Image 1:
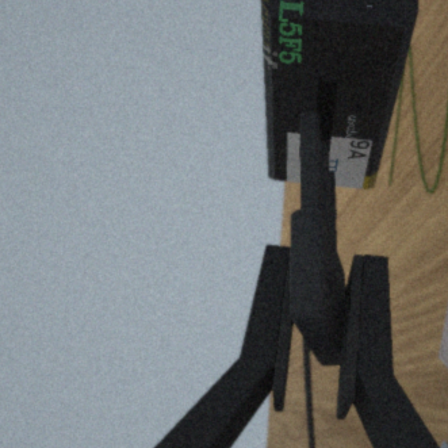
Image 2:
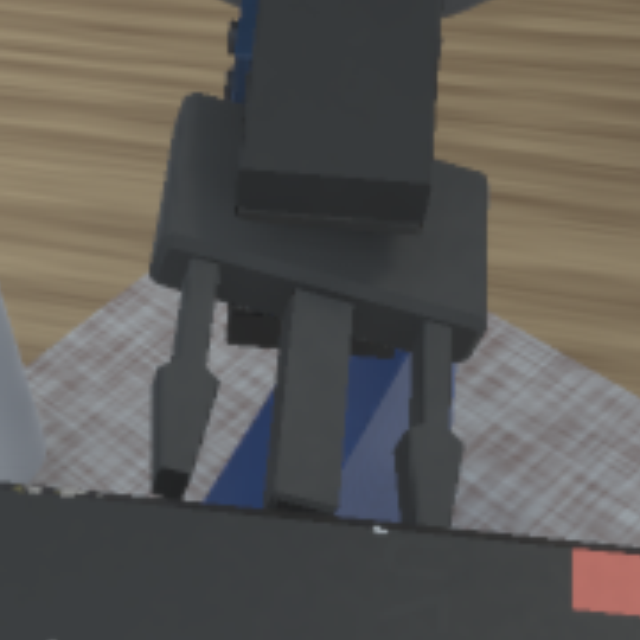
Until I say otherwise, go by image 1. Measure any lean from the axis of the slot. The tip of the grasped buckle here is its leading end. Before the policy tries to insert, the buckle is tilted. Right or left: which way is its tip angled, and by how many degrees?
Left, 6 degrees

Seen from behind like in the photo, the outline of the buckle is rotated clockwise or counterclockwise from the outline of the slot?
counterclockwise

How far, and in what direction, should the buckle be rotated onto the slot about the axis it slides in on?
13 degrees clockwise

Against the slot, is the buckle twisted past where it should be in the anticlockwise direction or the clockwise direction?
anticlockwise

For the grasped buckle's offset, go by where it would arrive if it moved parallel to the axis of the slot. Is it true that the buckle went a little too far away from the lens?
Yes

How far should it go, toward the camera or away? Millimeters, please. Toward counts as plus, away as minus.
+1.0 mm

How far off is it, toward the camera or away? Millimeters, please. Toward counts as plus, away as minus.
-1.0 mm

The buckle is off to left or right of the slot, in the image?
Left

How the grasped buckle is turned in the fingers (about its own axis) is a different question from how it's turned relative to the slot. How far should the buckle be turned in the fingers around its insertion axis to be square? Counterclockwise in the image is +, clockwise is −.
-13°
